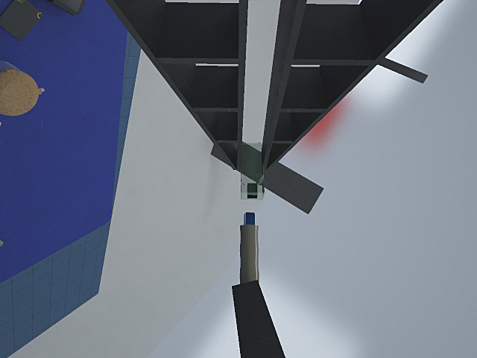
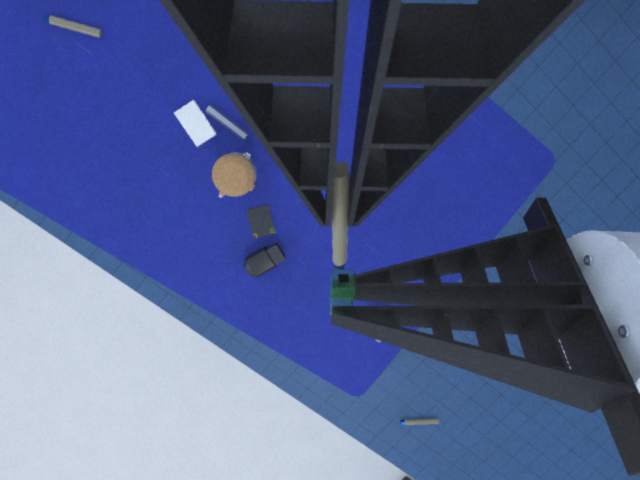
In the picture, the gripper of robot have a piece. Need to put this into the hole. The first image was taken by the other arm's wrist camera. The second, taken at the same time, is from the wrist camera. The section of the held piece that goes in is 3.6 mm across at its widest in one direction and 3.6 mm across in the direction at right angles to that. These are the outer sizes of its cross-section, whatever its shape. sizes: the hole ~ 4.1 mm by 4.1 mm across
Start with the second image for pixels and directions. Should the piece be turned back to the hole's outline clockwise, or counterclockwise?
counterclockwise

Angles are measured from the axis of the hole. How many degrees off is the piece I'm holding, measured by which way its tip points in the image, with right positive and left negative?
3°

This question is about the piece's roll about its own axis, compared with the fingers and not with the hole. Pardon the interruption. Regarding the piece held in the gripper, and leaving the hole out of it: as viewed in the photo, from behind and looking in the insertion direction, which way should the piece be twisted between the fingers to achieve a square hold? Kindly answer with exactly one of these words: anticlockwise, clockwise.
anticlockwise

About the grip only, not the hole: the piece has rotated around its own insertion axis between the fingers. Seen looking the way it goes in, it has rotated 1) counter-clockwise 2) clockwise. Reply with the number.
2

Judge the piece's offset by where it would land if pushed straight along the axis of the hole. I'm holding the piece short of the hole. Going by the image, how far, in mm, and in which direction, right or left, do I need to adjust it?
2 mm, right

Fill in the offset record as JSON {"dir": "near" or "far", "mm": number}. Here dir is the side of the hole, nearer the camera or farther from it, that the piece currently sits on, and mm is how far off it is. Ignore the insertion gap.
{"dir": "far", "mm": 1}

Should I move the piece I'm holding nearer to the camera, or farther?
I should move it nearer.

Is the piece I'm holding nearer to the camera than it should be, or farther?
It's farther than it should be.
